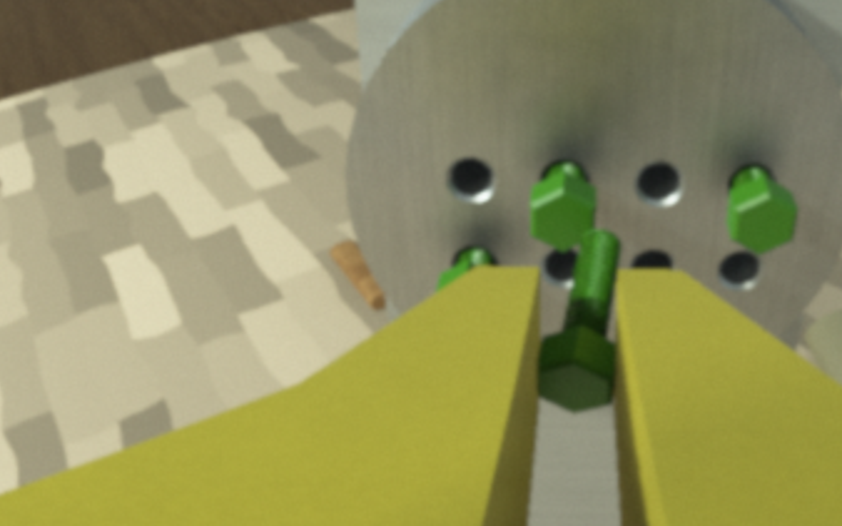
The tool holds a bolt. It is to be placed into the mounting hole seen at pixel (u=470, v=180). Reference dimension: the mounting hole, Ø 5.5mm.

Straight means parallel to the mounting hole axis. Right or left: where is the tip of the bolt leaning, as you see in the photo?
right
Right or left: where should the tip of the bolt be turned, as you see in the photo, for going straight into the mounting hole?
left
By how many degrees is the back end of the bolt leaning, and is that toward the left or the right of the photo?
7°, toward the left.
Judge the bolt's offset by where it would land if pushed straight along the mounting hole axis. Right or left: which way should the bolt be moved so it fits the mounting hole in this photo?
left
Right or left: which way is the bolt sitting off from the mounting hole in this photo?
right
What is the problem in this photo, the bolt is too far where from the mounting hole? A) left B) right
B
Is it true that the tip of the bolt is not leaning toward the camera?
No
